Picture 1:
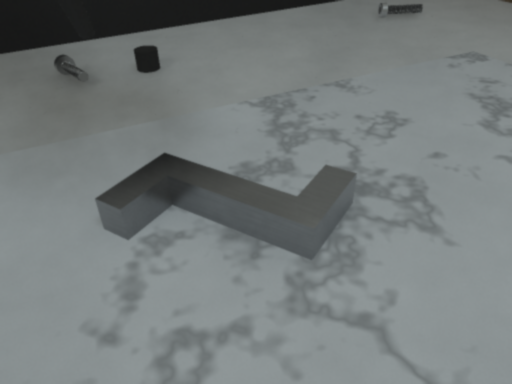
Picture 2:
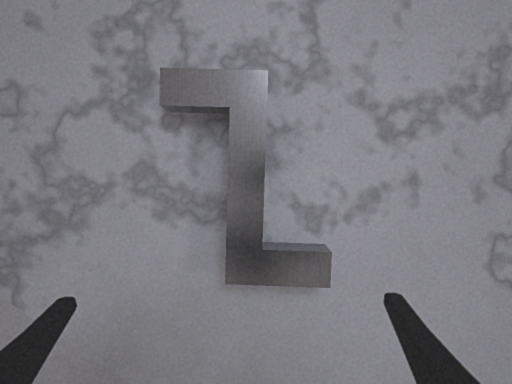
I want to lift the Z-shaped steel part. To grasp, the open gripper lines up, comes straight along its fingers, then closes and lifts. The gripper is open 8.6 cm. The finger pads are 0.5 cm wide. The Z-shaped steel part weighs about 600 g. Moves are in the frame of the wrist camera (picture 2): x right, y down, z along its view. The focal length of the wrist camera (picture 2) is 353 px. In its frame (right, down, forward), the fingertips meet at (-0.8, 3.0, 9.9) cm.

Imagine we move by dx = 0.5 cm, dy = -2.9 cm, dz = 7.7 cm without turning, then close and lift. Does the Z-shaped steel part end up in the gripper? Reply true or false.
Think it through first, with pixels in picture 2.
Open fingertips: (165, 195) and (337, 192)
Their height above the table: 3.1 cm
Way in: clear.
Between the pads: nothing. They close 0.9 cm short of it.
Answer: false
